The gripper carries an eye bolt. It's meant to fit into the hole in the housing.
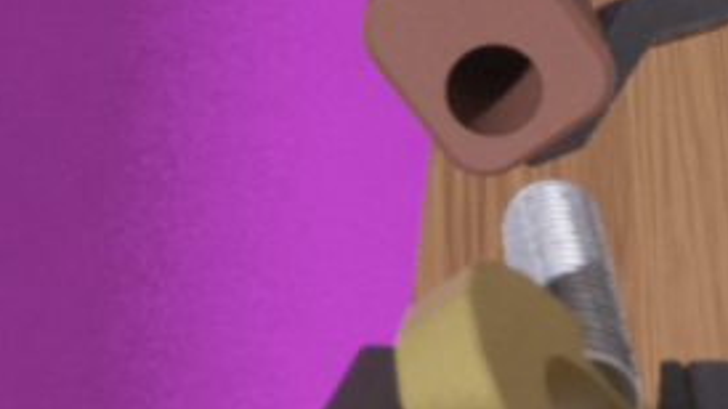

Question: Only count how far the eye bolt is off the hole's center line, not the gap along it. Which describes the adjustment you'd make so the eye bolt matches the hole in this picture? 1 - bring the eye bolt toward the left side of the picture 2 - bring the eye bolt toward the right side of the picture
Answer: 1
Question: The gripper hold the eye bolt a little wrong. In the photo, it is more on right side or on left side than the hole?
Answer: Right side
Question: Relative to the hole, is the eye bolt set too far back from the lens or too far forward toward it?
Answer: Too far back from the lens, 6.3 mm.
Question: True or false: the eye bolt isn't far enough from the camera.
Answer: False
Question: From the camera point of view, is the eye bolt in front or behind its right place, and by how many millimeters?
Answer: Behind, 6.3 mm
